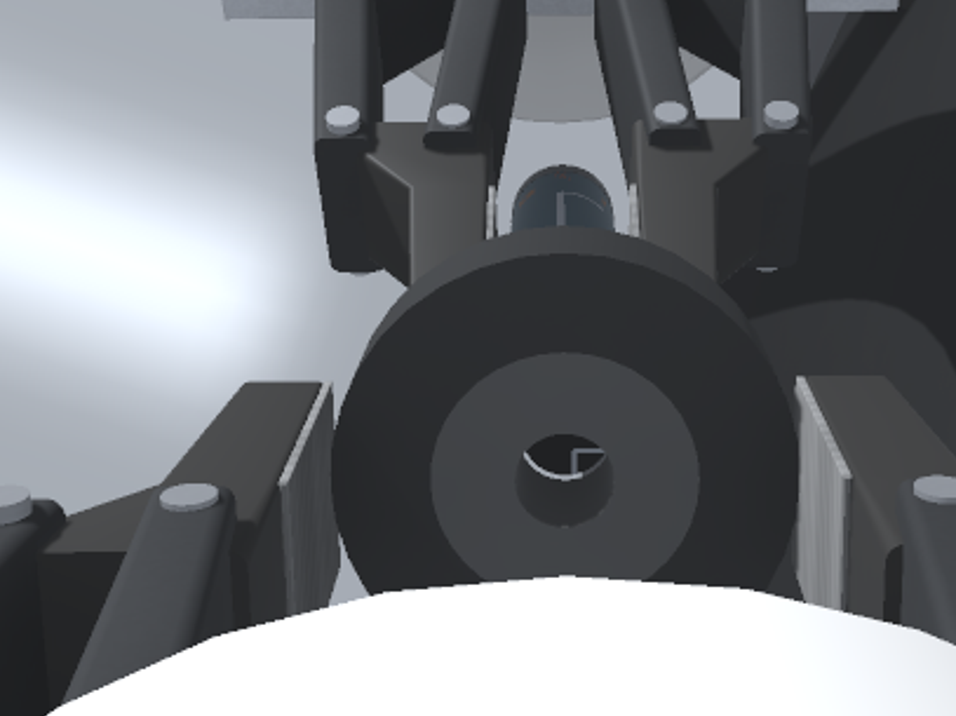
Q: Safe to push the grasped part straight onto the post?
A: Yes. It's lined up and straight, so slide it straight on.
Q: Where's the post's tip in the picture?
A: (565, 433)
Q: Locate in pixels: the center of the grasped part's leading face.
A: (565, 436)
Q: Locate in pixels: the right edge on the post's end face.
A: (610, 433)
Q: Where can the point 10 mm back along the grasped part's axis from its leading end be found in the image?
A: (564, 470)
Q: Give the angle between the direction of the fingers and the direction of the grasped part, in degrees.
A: 0
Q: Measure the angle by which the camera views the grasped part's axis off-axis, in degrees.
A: 21
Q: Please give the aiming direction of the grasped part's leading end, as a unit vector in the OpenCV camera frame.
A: [0.01, -0.22, 0.97]
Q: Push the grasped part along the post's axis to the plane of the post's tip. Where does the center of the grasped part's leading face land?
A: (565, 433)
